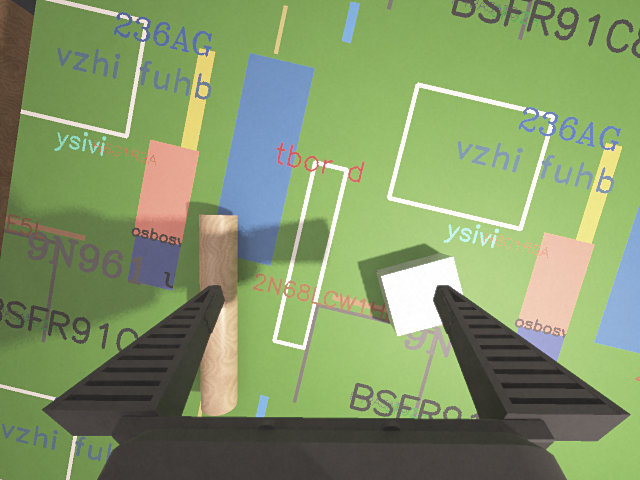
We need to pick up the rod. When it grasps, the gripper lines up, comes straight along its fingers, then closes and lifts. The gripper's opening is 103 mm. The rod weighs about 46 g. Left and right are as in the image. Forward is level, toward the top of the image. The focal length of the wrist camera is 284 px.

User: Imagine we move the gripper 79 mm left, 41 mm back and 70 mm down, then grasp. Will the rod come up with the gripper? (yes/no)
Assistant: yes
